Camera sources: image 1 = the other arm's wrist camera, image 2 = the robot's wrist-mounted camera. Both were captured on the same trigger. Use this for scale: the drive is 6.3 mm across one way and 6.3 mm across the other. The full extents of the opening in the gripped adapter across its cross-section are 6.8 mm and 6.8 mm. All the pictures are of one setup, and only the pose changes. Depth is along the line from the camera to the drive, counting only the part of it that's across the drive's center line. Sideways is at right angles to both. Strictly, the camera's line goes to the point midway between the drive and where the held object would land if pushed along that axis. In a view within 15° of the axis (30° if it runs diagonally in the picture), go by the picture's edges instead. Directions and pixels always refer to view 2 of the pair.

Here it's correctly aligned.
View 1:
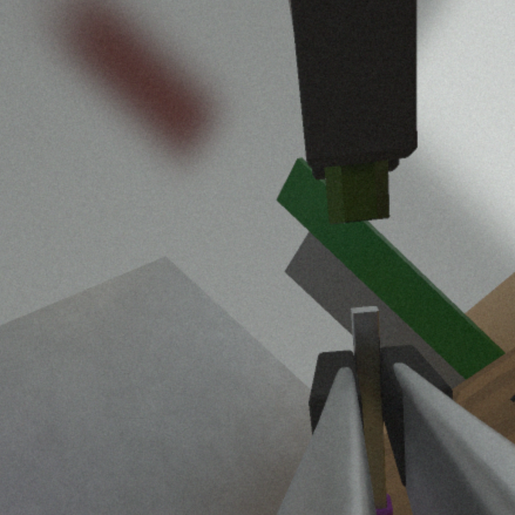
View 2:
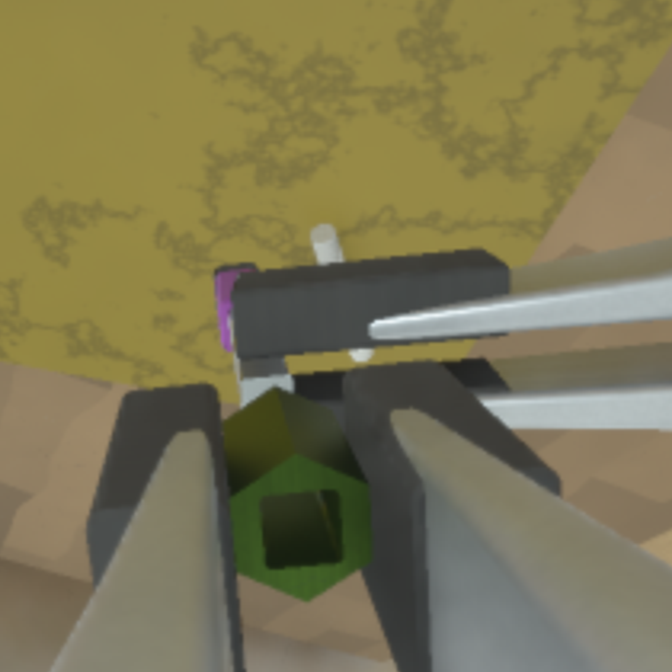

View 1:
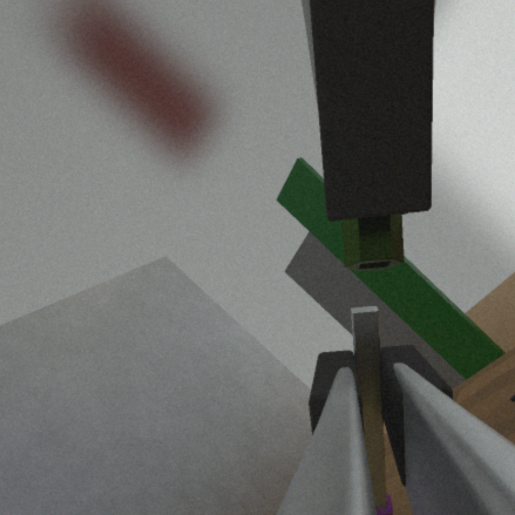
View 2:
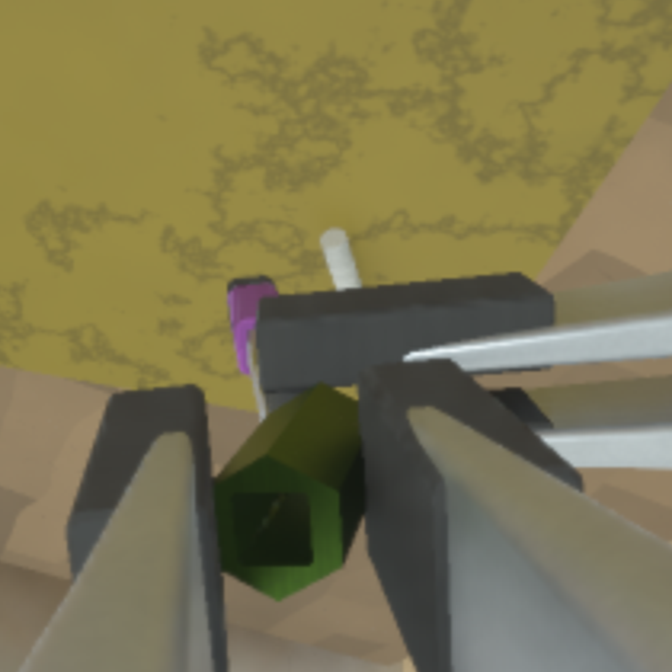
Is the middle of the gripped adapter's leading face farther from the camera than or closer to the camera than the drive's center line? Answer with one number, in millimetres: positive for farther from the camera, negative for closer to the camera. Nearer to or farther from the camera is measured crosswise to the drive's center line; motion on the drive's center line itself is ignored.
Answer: -2.0
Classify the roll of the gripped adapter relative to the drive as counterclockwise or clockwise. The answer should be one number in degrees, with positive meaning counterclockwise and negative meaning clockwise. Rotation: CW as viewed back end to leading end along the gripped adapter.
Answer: 0
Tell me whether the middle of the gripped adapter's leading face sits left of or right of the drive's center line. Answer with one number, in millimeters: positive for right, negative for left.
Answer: 2.9
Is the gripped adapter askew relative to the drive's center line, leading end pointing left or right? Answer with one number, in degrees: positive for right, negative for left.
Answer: 16

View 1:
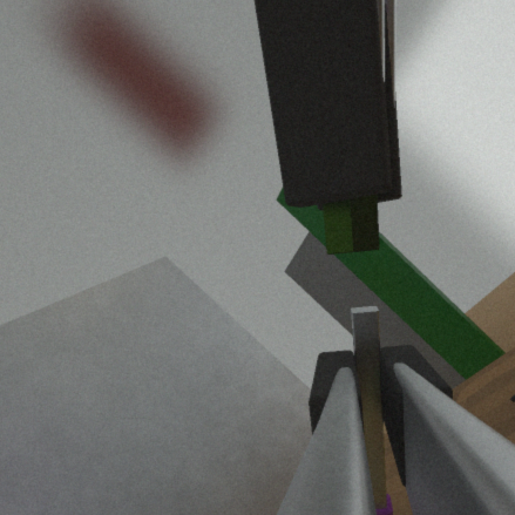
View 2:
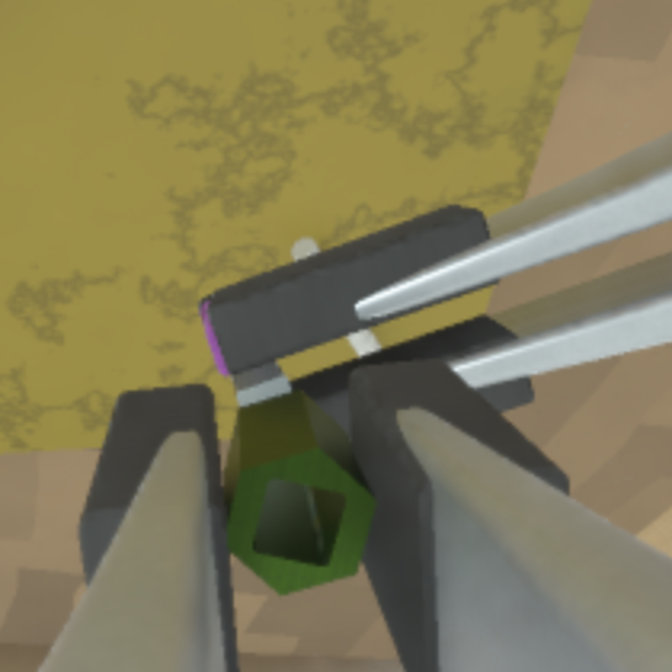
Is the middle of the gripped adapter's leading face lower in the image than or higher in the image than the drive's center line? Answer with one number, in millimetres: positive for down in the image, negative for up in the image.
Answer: 1.8
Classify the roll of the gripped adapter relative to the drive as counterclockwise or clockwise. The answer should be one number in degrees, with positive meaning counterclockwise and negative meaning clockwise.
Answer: -32
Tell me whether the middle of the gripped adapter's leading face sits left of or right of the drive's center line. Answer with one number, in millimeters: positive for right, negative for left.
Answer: 0.5
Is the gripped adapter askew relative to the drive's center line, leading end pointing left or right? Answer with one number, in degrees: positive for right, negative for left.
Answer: 3

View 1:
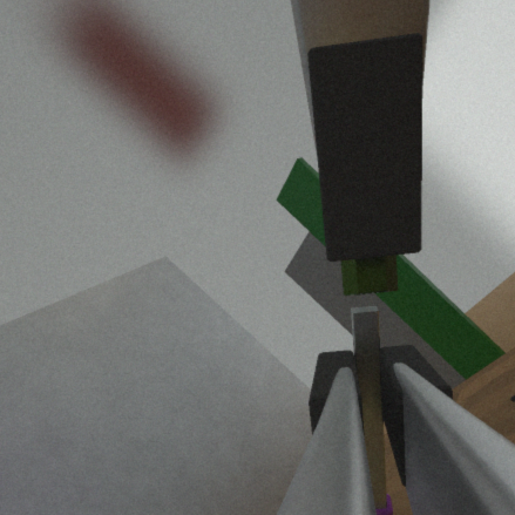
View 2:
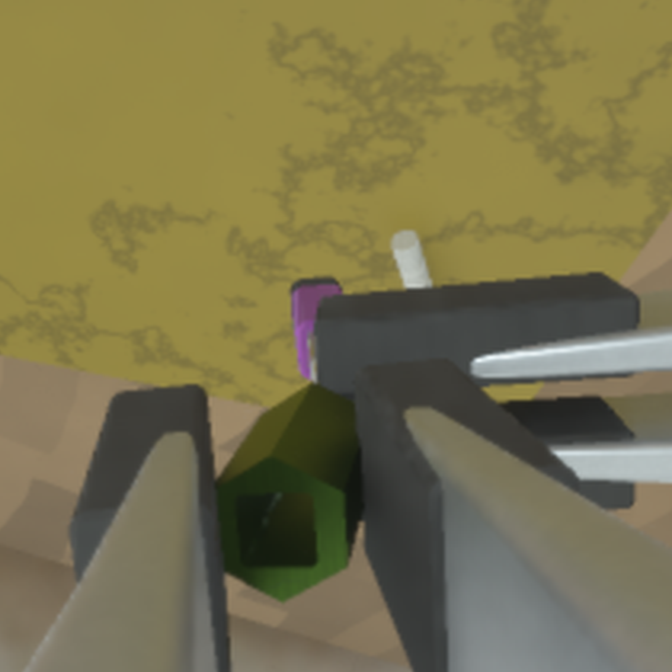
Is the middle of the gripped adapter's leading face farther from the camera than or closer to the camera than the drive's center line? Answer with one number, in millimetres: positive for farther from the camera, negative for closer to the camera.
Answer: -2.6
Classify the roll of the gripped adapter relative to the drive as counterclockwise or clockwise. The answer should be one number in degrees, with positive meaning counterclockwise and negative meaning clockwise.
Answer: 0
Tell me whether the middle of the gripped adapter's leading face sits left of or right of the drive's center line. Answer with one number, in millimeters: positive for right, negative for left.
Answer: -3.7
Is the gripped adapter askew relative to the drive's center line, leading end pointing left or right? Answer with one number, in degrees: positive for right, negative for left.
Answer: 10
